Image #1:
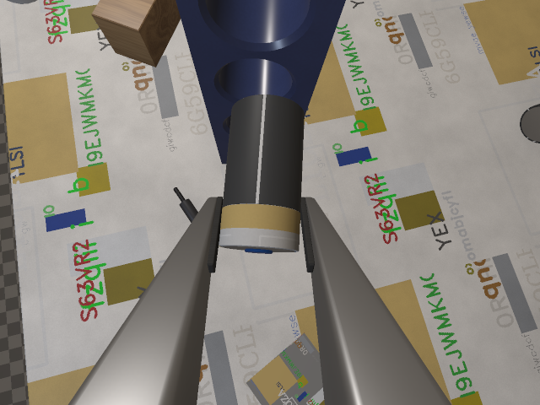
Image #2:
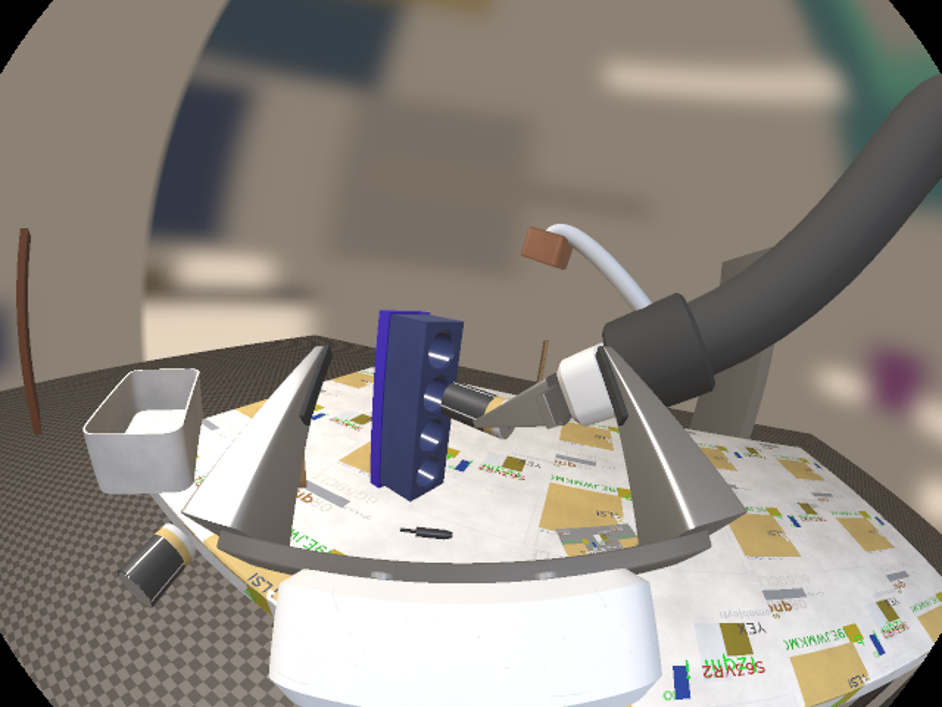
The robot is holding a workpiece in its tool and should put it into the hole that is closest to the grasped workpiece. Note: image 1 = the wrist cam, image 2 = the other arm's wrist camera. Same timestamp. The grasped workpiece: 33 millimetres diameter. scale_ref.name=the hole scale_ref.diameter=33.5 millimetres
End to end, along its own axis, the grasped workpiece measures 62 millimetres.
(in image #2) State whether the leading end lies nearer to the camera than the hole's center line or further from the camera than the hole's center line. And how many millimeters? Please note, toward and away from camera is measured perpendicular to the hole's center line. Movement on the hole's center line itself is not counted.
Further, 6 mm

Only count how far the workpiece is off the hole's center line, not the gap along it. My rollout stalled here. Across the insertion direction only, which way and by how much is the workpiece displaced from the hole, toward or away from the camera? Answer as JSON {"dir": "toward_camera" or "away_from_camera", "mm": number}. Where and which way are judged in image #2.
{"dir": "away_from_camera", "mm": 6}

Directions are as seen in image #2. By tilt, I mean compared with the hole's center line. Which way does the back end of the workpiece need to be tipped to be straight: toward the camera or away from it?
The back end needs to be tipped away from the camera.

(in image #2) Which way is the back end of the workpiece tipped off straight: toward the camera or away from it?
The back end is tipped toward the camera.
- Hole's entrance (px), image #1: [255, 86]
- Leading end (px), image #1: [268, 114]
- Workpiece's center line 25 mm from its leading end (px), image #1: [264, 166]
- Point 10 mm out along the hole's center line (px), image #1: [254, 106]
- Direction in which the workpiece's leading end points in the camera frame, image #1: [0.06, -0.98, 0.20]
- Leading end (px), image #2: [452, 399]
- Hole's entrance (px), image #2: [437, 394]
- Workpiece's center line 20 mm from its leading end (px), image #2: [469, 405]
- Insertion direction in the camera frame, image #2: [-0.82, -0.21, 0.53]
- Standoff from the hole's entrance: 13 mm
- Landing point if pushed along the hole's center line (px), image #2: [441, 395]
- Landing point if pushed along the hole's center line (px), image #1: [268, 89]
